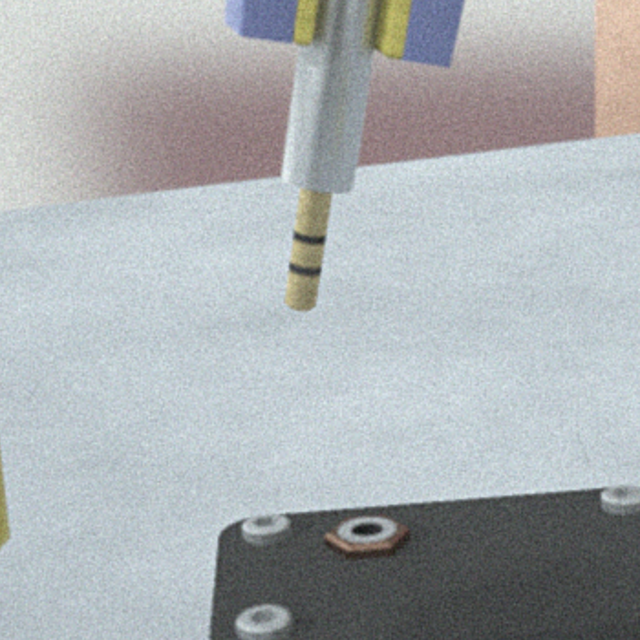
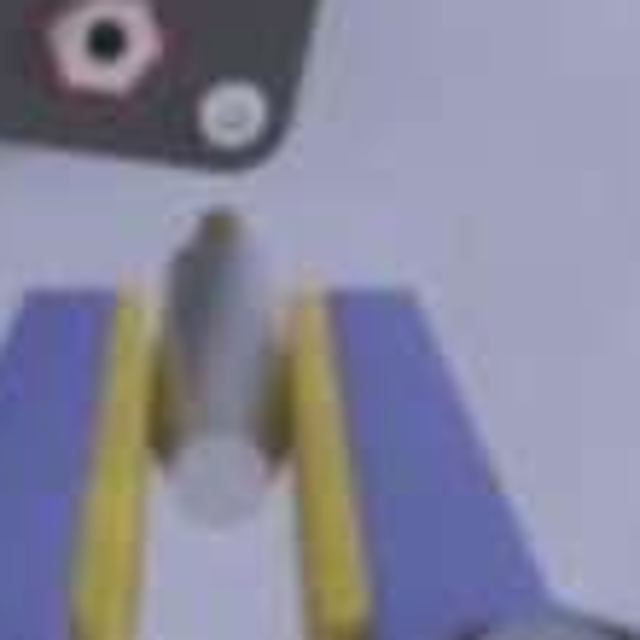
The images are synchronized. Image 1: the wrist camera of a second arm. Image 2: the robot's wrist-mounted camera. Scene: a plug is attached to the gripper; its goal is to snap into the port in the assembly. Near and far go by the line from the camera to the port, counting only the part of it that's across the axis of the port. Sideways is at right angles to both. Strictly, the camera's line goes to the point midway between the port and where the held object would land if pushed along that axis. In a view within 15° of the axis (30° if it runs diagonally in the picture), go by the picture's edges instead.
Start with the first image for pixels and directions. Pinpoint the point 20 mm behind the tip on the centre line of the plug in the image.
[325, 127]
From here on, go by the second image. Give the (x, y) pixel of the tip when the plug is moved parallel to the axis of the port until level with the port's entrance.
[160, 125]
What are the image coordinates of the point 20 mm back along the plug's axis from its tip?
[220, 320]
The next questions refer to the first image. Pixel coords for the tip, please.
[299, 307]
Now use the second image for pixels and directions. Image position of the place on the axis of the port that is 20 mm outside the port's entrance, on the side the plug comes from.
[148, 114]
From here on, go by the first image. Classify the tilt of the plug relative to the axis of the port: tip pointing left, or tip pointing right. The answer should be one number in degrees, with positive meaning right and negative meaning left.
-12
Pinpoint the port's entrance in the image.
[367, 529]
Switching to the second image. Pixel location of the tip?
[220, 229]
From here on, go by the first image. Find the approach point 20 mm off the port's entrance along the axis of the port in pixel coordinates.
[356, 361]
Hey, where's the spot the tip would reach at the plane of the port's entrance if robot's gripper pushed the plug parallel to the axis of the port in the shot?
[315, 511]
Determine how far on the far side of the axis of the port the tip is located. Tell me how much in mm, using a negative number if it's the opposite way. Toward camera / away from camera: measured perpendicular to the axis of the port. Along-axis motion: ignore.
6.1
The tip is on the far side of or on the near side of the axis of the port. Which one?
far side
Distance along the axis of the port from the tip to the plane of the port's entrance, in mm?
24.5 mm
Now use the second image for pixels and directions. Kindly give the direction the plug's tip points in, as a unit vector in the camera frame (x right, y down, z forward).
[0.00, -0.31, 0.95]
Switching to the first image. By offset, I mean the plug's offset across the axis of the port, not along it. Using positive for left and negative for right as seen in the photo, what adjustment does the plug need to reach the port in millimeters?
-5.7 mm
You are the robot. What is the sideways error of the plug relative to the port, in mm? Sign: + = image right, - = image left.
-5.7 mm
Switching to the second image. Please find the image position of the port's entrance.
[106, 41]
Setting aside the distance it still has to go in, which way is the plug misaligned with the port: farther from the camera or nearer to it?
Farther
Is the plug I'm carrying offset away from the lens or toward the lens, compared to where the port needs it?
It's offset away from the lens.
